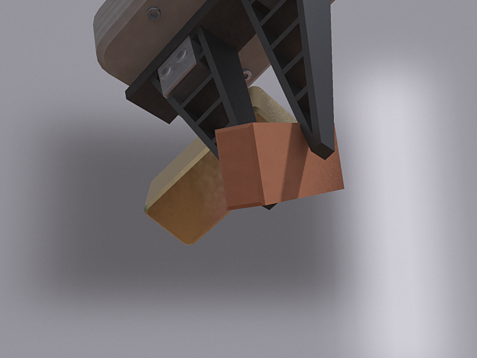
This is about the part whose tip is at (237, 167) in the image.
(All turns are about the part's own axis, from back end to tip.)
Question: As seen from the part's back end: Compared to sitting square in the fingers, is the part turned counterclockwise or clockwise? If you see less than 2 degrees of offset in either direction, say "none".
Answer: counterclockwise
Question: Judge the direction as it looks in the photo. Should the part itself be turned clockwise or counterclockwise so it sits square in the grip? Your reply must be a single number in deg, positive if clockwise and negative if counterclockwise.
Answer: -31.2
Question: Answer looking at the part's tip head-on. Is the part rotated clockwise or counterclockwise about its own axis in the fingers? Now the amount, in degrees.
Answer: 31.2 degrees clockwise
